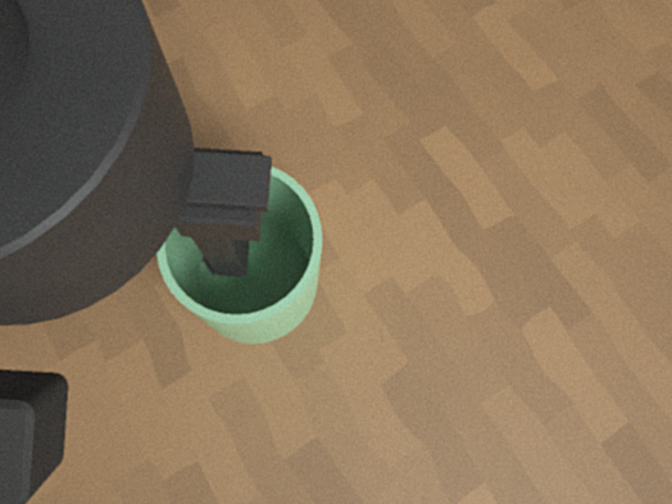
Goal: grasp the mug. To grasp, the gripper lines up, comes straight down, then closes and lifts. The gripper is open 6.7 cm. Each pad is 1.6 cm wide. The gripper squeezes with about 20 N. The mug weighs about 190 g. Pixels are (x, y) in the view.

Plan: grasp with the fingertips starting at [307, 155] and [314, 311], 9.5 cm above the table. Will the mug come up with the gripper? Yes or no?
No
